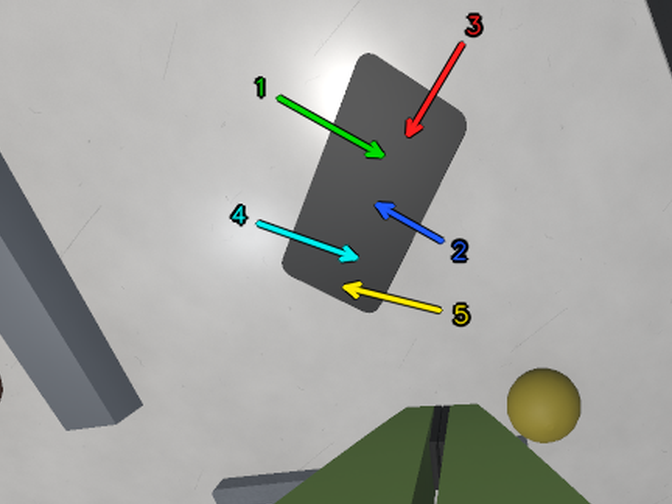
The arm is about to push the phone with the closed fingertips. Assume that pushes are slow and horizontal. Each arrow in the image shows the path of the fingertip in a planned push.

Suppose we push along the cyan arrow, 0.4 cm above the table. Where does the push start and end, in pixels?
From (258, 223) to (355, 257)

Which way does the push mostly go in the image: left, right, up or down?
right

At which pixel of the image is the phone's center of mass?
(370, 198)

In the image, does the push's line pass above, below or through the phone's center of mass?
Below it

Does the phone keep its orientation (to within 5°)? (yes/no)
no
